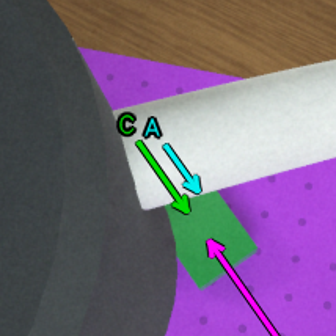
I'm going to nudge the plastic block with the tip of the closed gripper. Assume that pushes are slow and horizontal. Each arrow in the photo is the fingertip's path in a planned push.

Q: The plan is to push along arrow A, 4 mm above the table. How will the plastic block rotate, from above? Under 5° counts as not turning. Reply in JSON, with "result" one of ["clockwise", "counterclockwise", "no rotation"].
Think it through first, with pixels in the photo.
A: The push goes from [165, 146] to [197, 190].
In the photo, it goes mostly down.
The center of mass is at [199, 228].
The push's line passes right of the center of mass.
Pushing down, right of the center of mass, turns it clockwise.
Answer: {"result": "clockwise"}
